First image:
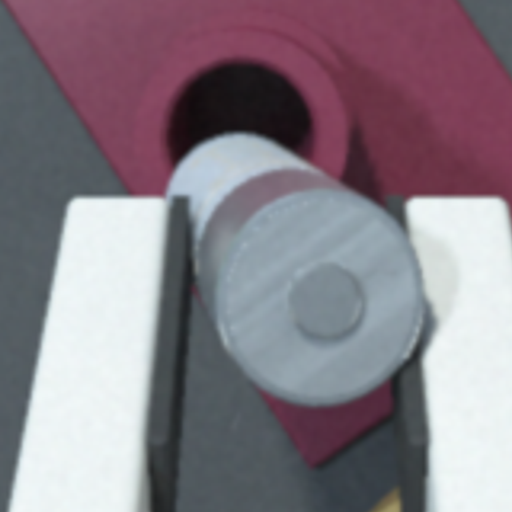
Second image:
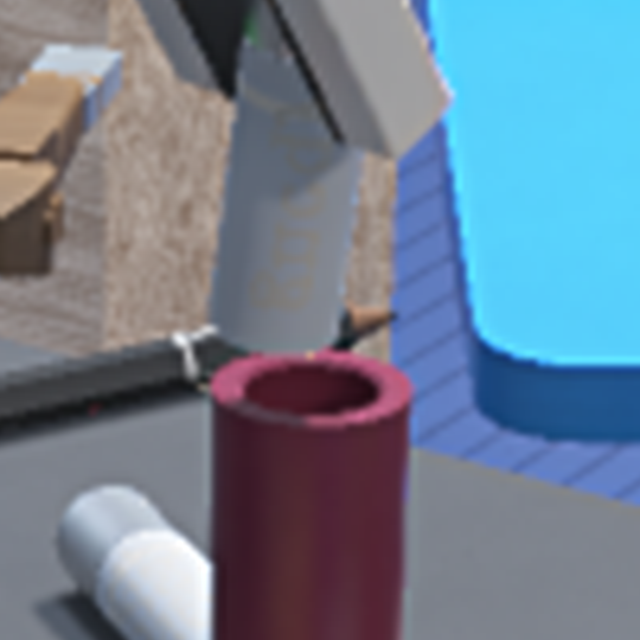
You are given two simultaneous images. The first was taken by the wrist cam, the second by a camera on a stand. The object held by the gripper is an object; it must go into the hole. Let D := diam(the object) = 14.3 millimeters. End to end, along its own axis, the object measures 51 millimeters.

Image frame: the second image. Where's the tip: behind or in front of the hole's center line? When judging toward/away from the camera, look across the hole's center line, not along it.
in front
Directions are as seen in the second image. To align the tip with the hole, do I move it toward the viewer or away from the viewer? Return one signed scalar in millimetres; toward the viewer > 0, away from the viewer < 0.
-4
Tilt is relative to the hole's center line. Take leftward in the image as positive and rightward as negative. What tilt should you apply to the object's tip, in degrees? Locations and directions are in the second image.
-5.7°
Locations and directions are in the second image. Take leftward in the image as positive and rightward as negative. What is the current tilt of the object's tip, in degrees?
5.7°
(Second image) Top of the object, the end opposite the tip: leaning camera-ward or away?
Camera-ward
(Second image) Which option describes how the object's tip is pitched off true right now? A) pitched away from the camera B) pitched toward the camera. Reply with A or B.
A
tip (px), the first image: (238, 209)
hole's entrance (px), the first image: (240, 137)
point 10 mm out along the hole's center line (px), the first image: (237, 146)
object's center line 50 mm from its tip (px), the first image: (322, 298)
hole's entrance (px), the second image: (311, 386)
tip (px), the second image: (272, 327)
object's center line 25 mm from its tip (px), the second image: (300, 117)
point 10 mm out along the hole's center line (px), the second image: (314, 301)
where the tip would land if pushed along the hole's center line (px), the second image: (270, 400)
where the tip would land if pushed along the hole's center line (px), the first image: (240, 199)
